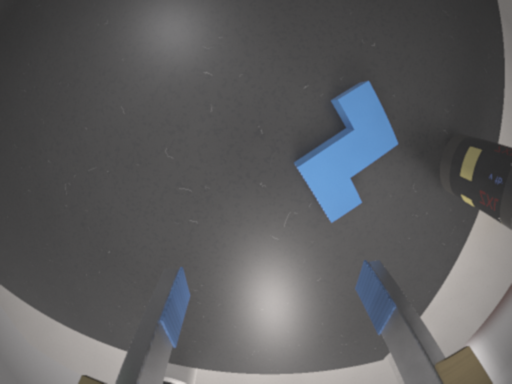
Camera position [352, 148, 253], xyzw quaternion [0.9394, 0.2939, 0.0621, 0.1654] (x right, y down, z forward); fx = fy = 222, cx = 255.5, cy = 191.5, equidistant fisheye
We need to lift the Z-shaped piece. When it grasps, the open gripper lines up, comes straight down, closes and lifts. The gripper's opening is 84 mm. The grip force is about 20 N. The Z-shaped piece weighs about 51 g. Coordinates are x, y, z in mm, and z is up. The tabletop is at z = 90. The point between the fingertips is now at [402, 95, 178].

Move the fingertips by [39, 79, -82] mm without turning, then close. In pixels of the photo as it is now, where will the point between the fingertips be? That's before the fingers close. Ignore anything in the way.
[363, 158]

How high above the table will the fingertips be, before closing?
6 mm

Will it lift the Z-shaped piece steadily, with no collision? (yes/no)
no

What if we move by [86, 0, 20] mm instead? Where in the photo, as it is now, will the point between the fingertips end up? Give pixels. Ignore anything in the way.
[387, 346]

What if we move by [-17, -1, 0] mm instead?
[244, 268]

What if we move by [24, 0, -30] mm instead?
[301, 263]

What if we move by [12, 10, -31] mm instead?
[297, 243]
